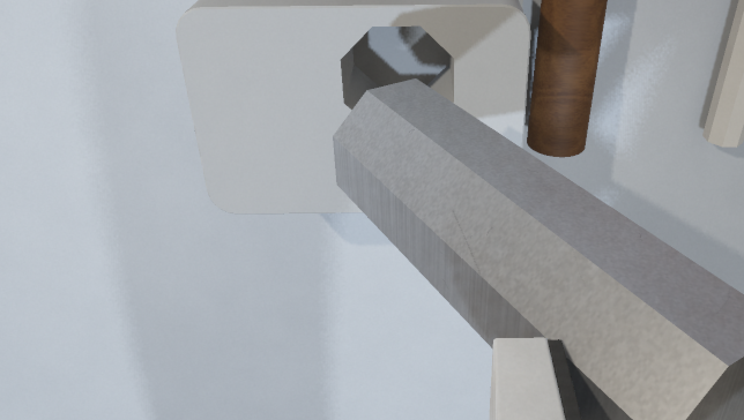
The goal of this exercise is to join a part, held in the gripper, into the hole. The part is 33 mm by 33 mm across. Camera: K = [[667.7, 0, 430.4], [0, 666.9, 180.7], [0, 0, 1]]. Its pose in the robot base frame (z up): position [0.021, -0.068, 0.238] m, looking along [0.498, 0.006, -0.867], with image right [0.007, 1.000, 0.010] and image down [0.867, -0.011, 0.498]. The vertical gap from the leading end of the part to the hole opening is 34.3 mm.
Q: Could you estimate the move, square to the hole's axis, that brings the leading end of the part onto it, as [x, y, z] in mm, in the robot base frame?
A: [-3.6, 0.2, 0.0]
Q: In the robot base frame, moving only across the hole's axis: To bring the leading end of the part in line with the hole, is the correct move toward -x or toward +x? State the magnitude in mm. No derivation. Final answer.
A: 4 mm -x
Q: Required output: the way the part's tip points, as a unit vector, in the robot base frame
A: [-0.04, -0.52, -0.85]
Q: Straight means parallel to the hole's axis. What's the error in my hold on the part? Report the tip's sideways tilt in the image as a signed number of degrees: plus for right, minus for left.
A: -32°
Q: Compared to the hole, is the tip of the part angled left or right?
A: Left.
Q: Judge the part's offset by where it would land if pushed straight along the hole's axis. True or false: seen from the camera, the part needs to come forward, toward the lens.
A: True
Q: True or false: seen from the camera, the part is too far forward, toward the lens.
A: False
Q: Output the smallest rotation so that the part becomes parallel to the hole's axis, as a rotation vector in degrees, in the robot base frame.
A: [31, -2, 0]
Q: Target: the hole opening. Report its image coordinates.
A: (398, 81)
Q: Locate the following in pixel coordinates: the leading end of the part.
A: (393, 143)
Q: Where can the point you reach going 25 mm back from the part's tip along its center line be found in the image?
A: (447, 188)
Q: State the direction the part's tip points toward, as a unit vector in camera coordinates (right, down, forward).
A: [-0.53, -0.45, 0.72]
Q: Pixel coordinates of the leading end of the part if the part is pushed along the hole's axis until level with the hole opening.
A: (397, 92)
